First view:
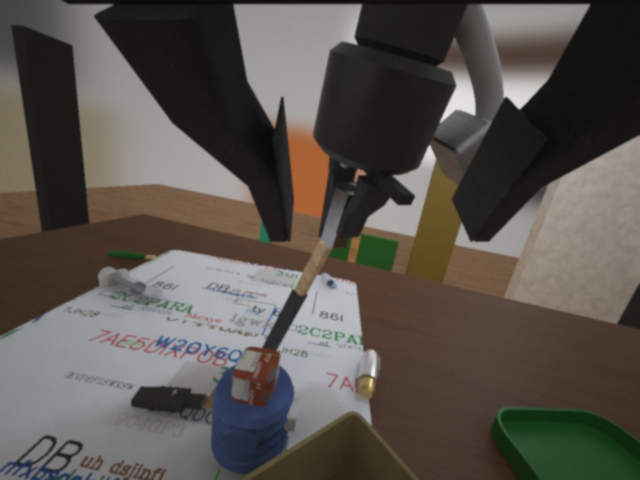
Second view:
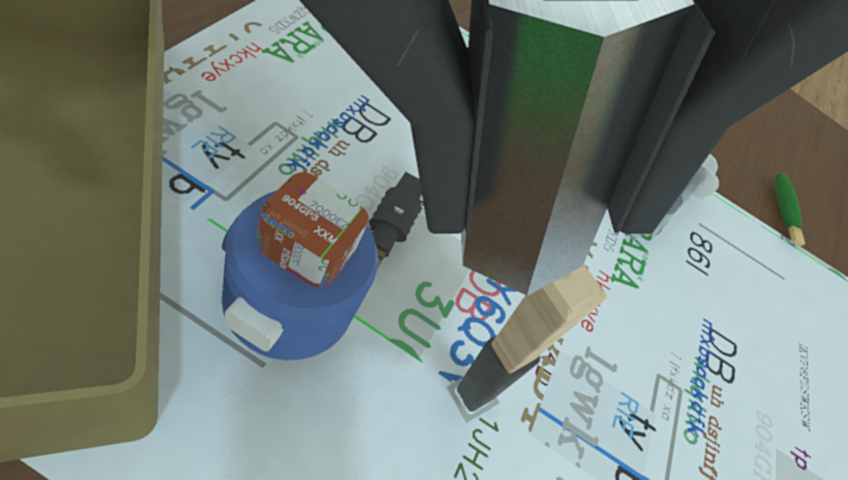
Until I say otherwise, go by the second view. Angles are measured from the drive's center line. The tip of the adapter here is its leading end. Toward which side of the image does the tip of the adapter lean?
Right

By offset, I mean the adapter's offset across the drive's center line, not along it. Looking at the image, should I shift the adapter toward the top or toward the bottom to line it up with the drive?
Shift it toward the bottom of the image.

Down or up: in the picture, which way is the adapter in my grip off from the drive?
up

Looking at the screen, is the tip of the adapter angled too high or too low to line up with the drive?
Too low

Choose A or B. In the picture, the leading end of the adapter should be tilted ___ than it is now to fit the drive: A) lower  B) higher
B

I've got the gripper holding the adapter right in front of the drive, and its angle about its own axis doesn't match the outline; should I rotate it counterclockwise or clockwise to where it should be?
Rotate it 29° counterclockwise.

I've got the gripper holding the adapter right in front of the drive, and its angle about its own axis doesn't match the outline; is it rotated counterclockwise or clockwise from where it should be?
It's rotated 29° clockwise from where it should be.

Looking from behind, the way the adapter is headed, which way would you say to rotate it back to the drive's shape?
Counterclockwise.

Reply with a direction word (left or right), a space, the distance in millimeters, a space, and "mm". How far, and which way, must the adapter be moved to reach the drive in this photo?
right 12 mm

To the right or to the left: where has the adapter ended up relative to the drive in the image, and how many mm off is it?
To the left, 12 mm

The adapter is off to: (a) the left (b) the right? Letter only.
a
